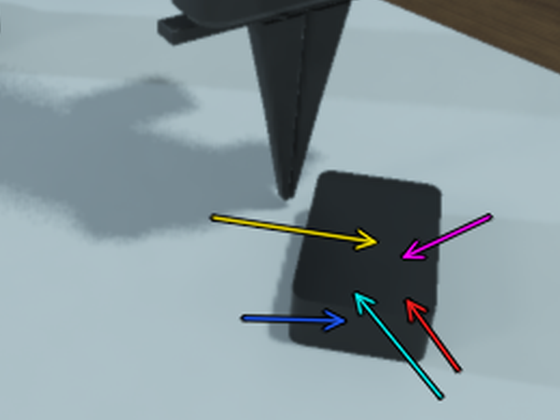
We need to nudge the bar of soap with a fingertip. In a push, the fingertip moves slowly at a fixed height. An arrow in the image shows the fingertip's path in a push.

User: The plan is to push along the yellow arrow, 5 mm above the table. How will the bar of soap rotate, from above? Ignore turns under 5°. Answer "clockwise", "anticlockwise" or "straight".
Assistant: clockwise
